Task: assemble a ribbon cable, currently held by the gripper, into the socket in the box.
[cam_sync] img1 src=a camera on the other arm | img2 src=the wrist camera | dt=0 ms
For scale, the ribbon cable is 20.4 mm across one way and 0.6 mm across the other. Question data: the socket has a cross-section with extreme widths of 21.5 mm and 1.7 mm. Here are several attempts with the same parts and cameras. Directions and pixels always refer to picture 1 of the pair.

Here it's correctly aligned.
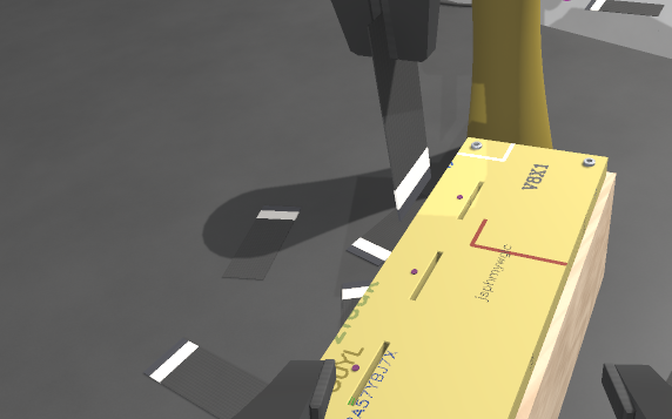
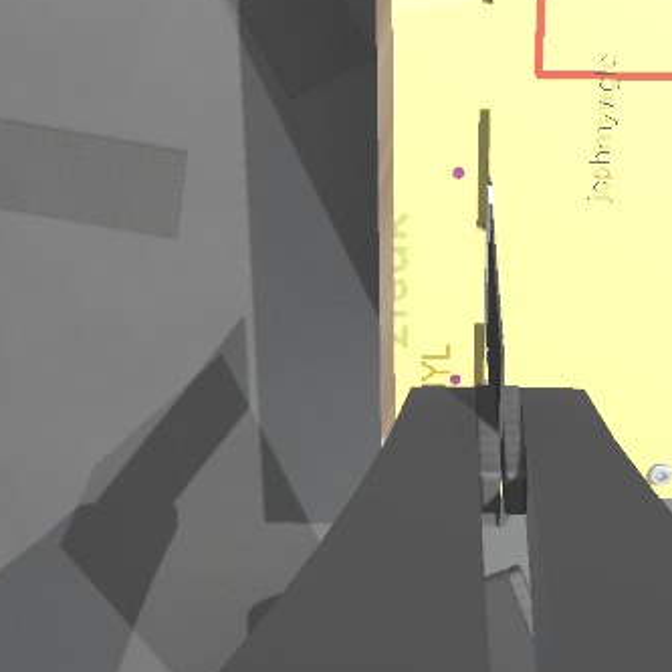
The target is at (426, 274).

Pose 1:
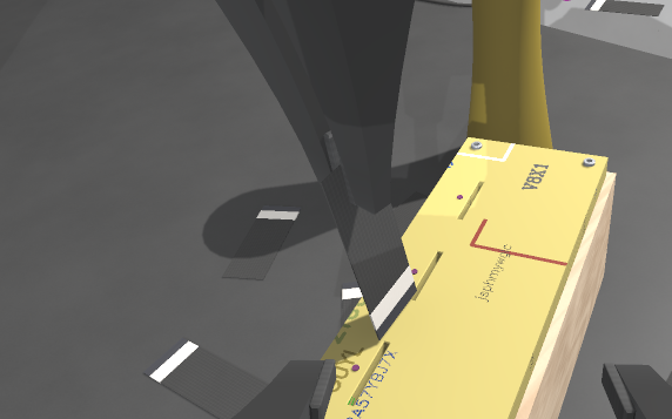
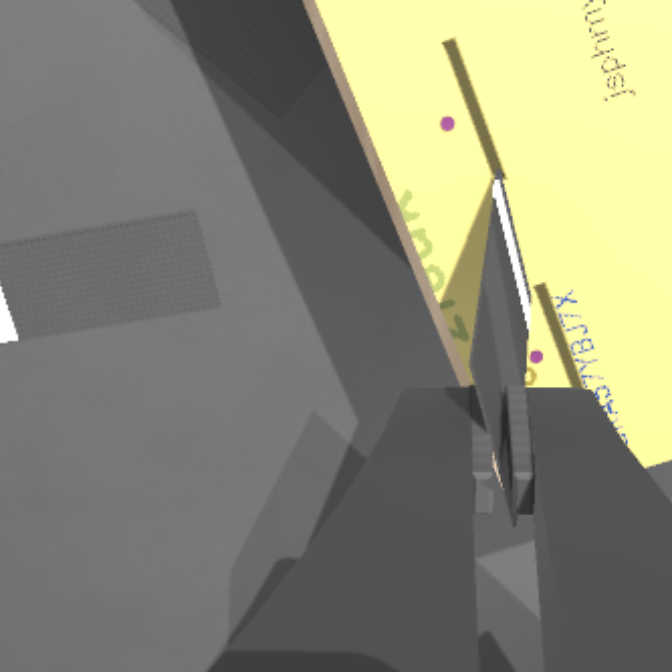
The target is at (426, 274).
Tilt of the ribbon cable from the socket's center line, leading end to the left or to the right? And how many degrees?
right, 6°
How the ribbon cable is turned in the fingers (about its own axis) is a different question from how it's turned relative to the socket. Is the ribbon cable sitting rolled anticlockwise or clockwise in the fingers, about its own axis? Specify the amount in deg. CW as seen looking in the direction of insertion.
anticlockwise, 14°
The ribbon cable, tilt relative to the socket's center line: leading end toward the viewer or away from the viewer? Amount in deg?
toward, 3°
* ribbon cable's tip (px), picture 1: (398, 314)
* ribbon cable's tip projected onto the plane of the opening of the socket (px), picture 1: (398, 317)
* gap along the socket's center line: 1.3 mm

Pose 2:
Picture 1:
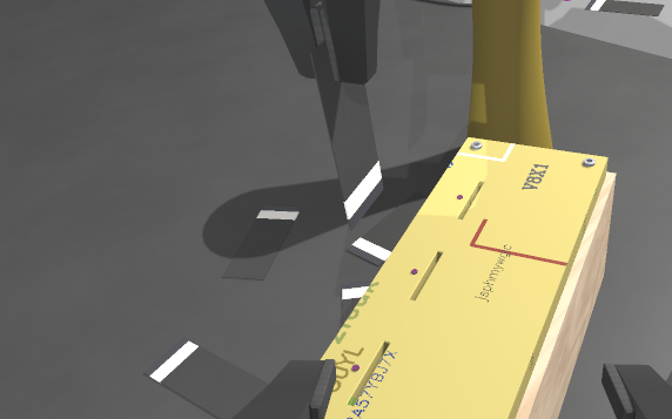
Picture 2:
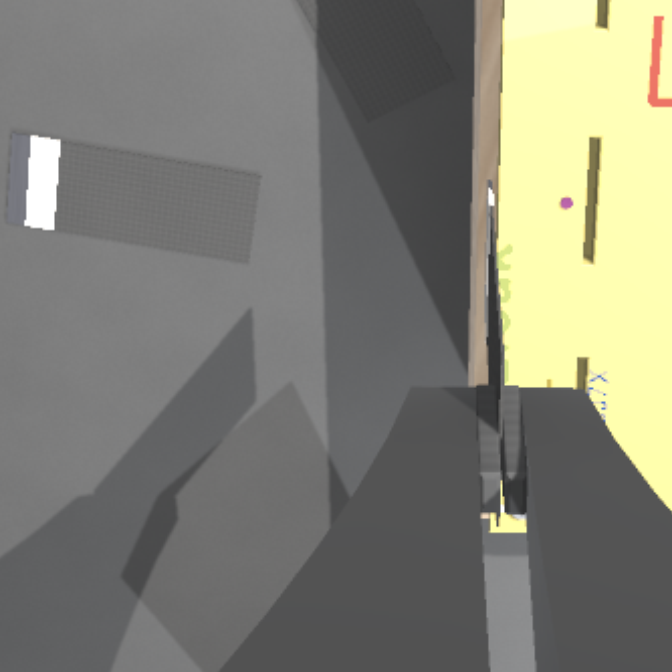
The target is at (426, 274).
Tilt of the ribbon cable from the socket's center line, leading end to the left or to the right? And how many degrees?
0°
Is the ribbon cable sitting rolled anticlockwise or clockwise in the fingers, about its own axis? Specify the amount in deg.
0°
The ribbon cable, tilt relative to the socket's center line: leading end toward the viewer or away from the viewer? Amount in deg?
0°
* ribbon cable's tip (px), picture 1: (367, 208)
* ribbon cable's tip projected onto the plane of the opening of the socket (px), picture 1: (378, 261)
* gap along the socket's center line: 20.7 mm
